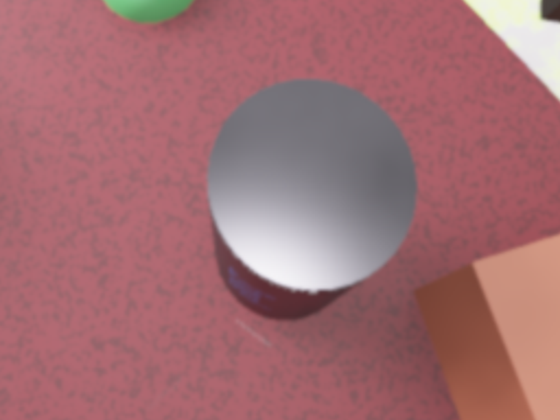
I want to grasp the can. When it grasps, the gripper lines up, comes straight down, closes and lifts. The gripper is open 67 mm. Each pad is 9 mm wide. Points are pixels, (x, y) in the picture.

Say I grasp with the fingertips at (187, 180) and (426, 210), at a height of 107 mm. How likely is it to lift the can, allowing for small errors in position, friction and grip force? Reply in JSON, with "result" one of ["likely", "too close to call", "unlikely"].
{"result": "likely"}
